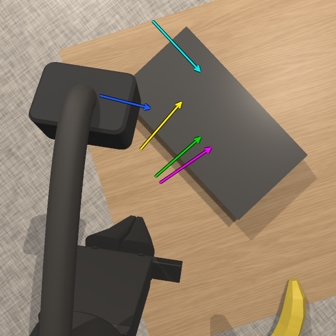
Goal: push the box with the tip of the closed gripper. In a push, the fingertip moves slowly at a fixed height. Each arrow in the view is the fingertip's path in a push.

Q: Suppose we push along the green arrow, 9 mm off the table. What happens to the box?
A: It slides along with almost no turn.
